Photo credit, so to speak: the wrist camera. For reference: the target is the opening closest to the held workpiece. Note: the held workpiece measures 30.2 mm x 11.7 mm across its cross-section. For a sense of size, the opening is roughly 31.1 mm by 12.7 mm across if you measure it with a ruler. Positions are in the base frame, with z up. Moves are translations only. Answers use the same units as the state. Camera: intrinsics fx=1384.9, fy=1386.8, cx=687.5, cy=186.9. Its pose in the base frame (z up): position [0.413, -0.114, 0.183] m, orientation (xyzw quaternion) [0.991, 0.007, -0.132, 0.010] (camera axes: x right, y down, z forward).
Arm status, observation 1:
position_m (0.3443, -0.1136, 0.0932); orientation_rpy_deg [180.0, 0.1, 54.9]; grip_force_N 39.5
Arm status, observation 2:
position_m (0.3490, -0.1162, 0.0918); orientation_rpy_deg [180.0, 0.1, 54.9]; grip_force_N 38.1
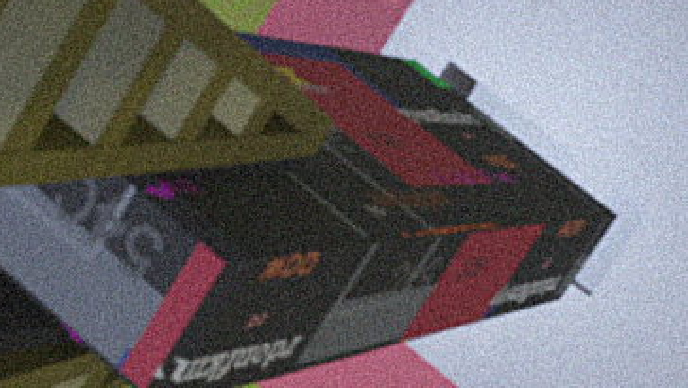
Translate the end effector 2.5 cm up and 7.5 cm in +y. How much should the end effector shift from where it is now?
(0.0000, 0.0750, 0.0250)
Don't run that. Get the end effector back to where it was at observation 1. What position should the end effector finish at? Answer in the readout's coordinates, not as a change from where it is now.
(0.3443, -0.1136, 0.0932)
